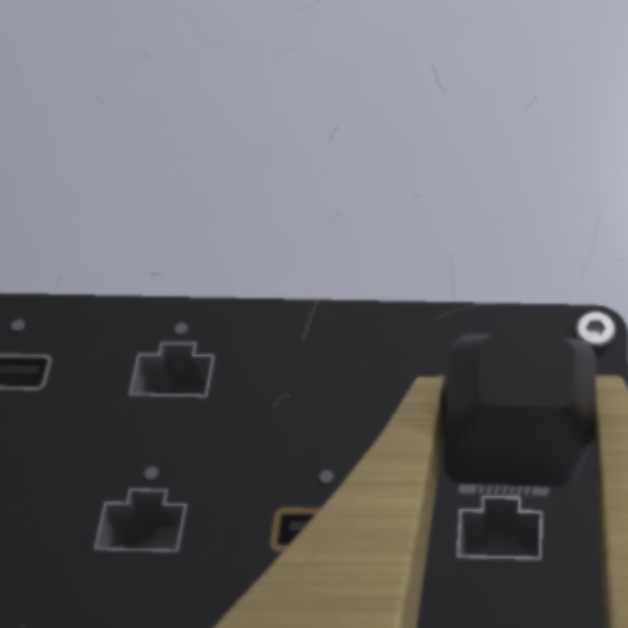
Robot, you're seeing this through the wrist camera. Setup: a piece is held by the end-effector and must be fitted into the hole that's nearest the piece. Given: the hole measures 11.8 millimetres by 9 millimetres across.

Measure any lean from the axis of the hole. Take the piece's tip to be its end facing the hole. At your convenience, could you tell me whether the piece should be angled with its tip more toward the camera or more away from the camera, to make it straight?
Toward

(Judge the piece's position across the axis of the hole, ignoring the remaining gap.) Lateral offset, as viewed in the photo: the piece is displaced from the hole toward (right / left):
Right

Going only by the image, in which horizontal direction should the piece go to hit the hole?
Leftward

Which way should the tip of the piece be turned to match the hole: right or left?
Right

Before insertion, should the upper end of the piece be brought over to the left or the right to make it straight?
left
